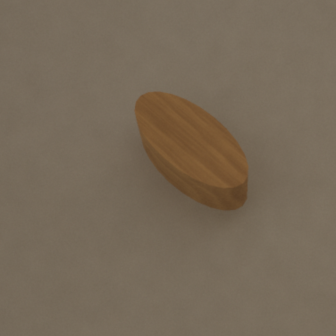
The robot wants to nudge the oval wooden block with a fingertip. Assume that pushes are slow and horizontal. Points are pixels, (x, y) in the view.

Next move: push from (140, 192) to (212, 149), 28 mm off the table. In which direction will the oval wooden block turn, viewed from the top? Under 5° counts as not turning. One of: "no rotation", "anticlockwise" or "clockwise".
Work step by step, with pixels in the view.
In the view, it goes mostly right.
The center of mass is at (191, 150). Projected to the push's height, it's at (190, 142).
The push's line passes below the center of mass.
Pushing right, below the center of mass, turns it counterclockwise.
Answer: anticlockwise
